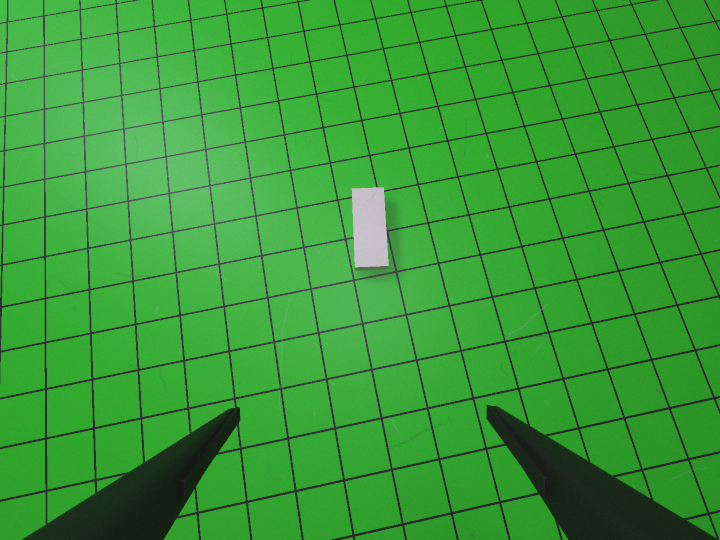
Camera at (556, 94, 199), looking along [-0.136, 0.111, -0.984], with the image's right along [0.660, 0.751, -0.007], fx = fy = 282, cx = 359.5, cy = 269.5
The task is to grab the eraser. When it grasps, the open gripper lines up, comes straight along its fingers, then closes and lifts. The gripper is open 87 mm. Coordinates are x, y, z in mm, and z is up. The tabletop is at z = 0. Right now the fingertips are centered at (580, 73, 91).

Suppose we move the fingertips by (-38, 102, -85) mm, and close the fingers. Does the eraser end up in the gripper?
No.

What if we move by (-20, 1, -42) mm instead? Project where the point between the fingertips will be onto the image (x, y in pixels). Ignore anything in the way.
(338, 351)

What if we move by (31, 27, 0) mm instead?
(479, 428)
